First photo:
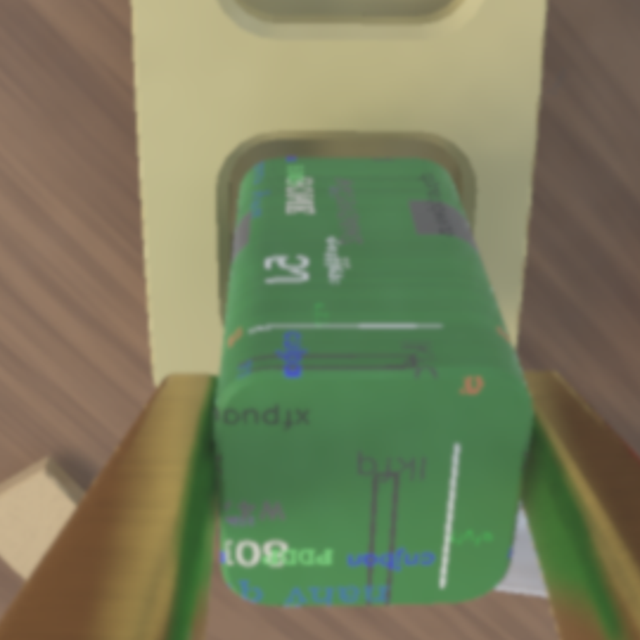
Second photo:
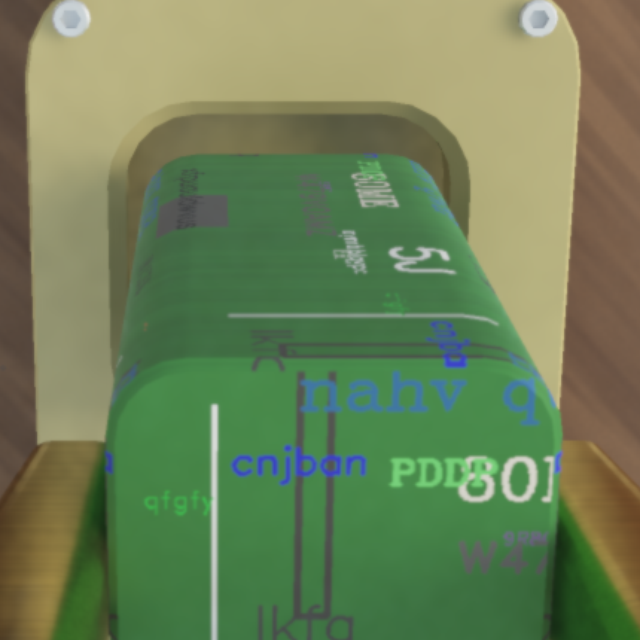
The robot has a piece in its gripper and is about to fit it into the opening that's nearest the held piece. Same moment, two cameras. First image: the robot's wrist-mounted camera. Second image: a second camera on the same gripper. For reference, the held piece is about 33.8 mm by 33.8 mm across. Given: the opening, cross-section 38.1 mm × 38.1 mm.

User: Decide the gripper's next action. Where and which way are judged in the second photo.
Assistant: It's lined up and straight, so slide it straight in.
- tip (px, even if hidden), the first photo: (346, 254)
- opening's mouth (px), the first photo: (345, 252)
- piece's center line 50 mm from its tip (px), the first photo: (365, 436)
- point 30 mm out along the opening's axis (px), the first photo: (355, 346)
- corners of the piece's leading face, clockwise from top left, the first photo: (243, 160), (451, 160), (439, 340), (247, 341)
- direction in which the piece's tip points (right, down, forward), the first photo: [0.00, -0.38, 0.93]
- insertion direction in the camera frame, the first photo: [0.00, -0.38, 0.93]
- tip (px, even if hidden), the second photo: (289, 294)
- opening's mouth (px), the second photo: (287, 275)
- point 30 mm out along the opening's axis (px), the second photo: (302, 374)
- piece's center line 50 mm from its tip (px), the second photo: (320, 494)
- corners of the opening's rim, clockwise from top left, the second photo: (123, 118), (456, 118), (443, 425), (128, 425)
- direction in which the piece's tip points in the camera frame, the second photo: [0.00, -0.26, 0.97]
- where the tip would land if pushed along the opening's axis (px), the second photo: (288, 285)
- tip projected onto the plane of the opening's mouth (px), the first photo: (345, 246)
